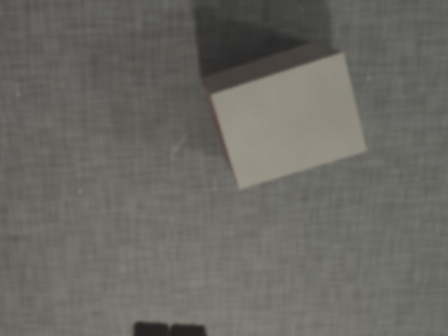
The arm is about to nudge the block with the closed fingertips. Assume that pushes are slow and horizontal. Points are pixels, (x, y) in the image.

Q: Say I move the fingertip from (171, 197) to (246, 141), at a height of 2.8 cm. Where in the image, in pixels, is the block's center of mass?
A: (277, 111)

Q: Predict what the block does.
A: It slides along with almost no turn.
